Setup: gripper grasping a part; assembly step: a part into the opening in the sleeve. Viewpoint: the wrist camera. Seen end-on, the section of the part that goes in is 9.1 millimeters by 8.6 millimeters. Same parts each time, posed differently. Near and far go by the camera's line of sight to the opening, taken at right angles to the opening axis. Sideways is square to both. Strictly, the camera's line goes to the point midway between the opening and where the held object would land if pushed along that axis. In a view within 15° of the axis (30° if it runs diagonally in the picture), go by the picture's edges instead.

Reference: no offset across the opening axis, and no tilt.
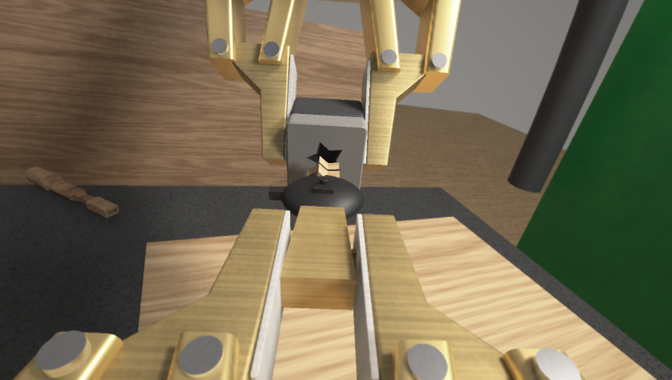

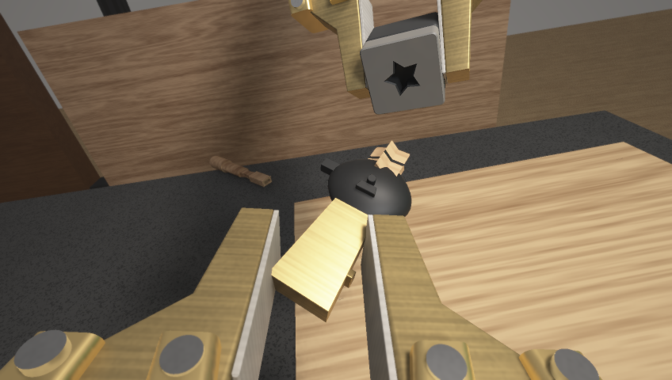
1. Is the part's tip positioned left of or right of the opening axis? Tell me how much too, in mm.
Right, 2.5 mm
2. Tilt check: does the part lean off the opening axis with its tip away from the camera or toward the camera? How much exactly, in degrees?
Toward, 11°
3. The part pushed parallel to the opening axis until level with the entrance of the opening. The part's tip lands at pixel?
x=405, y=101
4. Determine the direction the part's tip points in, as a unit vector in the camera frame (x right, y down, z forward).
[0.51, -0.68, 0.53]

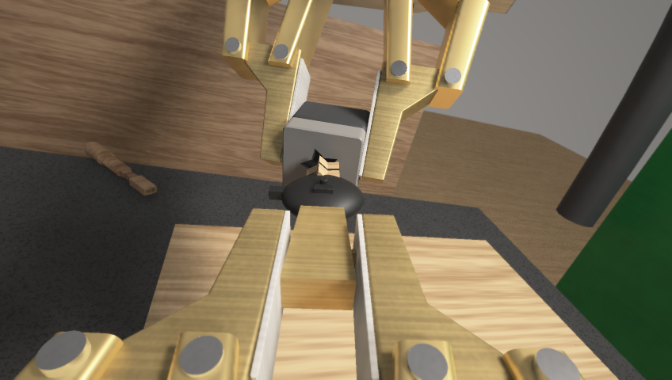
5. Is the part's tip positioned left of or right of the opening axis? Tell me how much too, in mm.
Right, 1.5 mm
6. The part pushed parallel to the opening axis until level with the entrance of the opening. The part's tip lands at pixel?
x=326, y=164
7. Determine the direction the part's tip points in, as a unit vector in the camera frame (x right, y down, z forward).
[0.00, -0.56, 0.83]

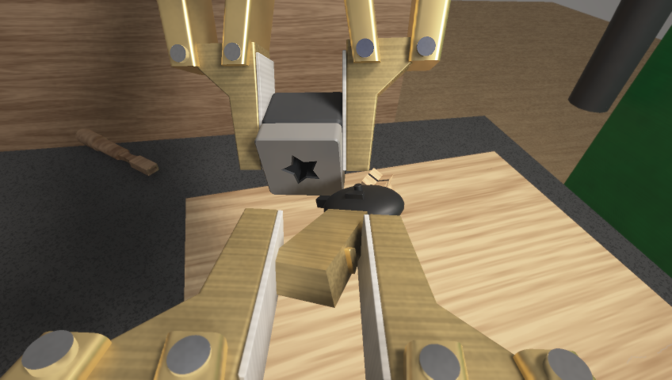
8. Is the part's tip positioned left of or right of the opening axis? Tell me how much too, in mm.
Right, 22.3 mm
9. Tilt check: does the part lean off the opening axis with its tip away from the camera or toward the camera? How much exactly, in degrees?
Away, 17°
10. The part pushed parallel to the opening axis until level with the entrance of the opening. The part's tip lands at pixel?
x=381, y=177
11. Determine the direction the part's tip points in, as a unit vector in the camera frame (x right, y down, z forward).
[0.45, -0.43, 0.79]

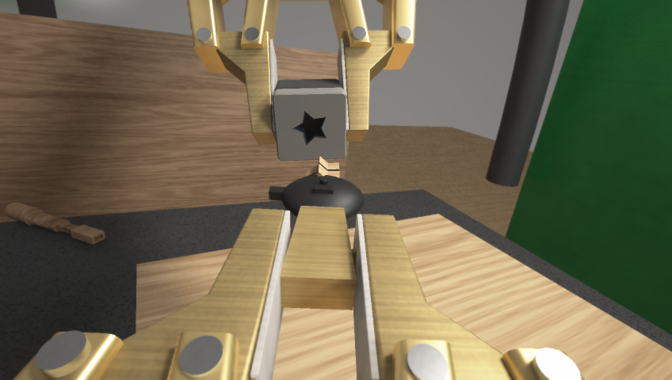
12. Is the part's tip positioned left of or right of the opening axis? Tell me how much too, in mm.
Right, 2.5 mm
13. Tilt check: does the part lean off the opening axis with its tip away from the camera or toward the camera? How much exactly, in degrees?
Toward, 4°
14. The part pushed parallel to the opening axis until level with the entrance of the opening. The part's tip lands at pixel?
x=321, y=146
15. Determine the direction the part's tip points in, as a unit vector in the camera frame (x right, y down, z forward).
[0.00, -0.55, 0.84]

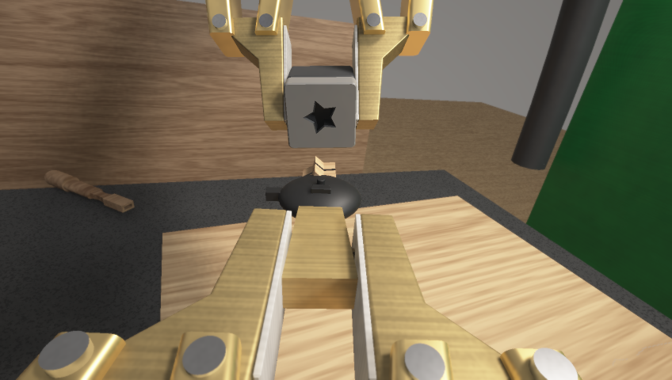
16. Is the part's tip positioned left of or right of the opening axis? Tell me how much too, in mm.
Right, 0.6 mm
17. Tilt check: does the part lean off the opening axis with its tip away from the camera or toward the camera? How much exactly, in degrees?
0°
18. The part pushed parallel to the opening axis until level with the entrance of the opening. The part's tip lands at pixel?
x=321, y=137
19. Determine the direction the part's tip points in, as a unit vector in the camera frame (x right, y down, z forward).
[-0.04, -0.55, 0.83]

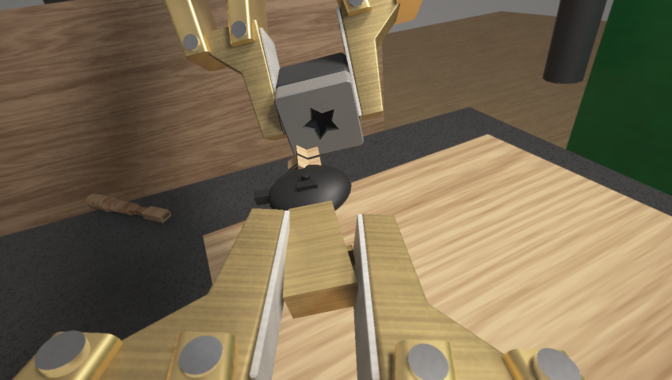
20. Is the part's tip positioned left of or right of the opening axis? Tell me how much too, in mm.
Left, 4.7 mm
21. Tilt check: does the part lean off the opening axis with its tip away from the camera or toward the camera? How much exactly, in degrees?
Toward, 1°
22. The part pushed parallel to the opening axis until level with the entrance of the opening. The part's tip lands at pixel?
x=305, y=129
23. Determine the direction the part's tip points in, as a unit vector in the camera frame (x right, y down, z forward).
[-0.14, -0.67, 0.73]

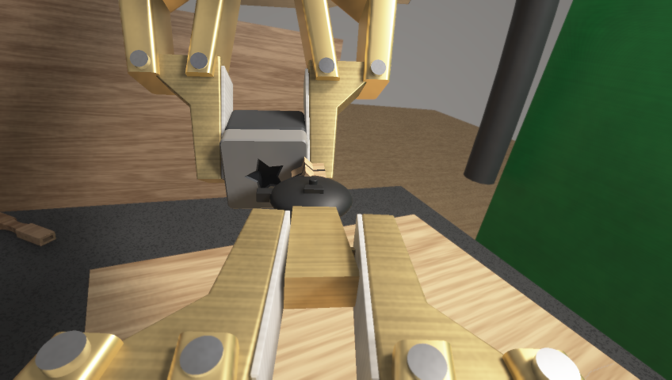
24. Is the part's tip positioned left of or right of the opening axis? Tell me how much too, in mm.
Right, 11.6 mm
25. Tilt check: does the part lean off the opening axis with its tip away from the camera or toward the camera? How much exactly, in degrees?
0°
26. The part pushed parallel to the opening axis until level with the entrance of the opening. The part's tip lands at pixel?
x=308, y=170
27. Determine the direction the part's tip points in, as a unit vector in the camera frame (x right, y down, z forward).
[-0.12, -0.54, 0.83]
